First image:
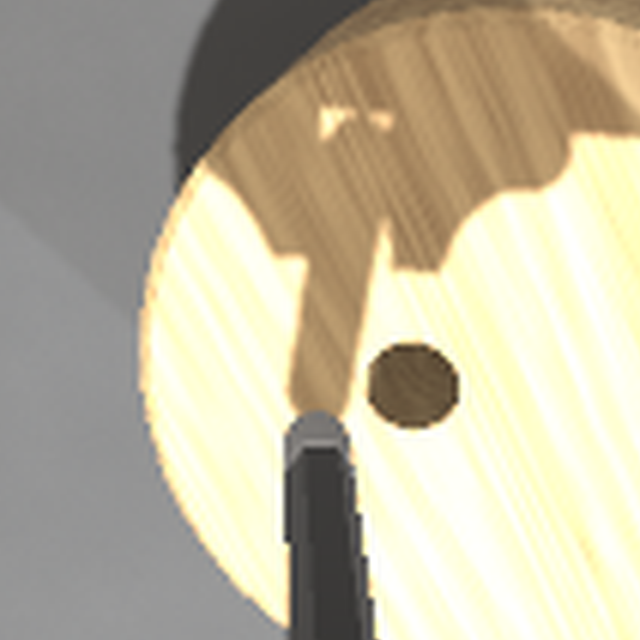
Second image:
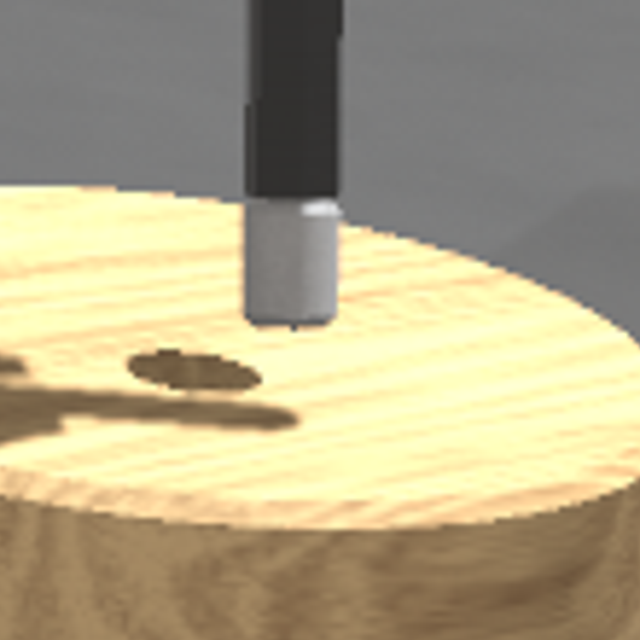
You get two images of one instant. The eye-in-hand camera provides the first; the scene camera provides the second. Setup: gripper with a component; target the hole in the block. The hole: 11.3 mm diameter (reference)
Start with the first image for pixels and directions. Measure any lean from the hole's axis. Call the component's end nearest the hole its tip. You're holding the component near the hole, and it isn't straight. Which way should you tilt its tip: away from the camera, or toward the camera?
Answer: toward

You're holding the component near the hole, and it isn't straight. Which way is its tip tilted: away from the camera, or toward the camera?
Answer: away
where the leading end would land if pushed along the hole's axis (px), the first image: (327,414)

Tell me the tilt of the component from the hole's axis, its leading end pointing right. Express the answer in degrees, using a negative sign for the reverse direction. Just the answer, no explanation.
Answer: -10.9

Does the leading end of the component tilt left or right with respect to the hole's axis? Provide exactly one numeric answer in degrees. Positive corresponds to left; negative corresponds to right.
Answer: +10.9
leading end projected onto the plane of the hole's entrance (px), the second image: (278,412)
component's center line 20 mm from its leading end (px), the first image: (322,515)
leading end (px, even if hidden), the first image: (316,439)
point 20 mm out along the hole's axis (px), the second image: (221,133)
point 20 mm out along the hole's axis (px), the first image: (388,460)
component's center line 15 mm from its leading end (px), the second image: (292,136)
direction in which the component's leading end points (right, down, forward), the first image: [-0.10, -0.32, 0.94]
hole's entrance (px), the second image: (192,371)
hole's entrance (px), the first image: (412,386)
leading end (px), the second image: (289,326)

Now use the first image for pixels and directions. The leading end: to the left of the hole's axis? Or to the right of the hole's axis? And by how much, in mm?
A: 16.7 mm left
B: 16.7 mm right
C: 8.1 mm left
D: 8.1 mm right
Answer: C

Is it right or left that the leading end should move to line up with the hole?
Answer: right

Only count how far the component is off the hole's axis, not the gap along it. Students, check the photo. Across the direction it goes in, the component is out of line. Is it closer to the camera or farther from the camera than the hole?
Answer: Farther

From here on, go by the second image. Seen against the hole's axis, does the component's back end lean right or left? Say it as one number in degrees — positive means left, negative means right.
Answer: +6.2
